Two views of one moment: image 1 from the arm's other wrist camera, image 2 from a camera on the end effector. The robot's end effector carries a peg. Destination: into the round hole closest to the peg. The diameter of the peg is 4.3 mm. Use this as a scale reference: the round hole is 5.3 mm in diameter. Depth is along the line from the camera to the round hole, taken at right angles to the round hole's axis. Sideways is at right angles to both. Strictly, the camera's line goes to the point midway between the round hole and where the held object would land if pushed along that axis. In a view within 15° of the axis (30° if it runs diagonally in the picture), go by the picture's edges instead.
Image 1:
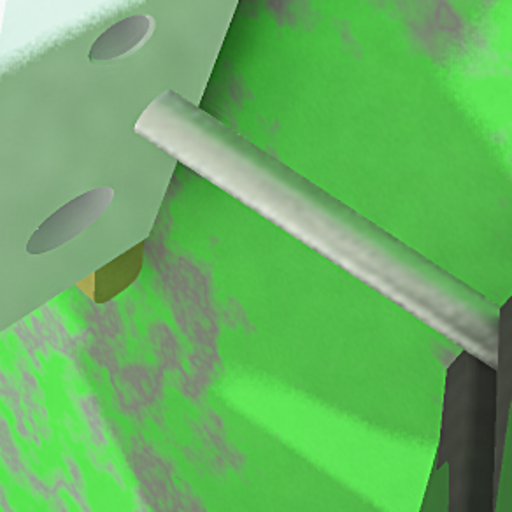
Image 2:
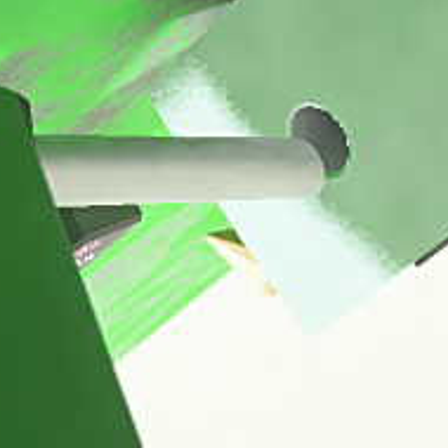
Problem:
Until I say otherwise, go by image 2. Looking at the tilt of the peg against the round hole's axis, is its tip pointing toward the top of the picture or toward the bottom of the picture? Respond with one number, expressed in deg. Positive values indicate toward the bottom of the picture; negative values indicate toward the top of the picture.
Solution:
+15

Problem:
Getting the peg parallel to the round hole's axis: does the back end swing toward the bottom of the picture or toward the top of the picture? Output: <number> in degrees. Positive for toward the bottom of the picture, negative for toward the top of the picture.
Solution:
+15

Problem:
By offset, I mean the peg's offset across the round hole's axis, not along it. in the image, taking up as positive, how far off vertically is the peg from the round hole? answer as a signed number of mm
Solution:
-1.1 mm

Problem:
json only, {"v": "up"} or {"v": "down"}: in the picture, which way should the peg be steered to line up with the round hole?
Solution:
{"v": "up"}

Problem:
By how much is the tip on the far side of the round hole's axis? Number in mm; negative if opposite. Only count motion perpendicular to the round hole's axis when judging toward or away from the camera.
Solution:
-1.7
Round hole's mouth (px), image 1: (123, 39)
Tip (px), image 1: (153, 110)
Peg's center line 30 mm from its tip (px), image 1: (440, 299)
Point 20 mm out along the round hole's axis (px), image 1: (266, 195)
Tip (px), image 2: (301, 167)
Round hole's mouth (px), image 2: (317, 140)
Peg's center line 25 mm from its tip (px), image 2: (77, 169)
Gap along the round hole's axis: 7.2 mm
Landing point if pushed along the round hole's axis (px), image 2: (339, 144)
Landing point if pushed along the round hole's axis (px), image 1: (105, 57)
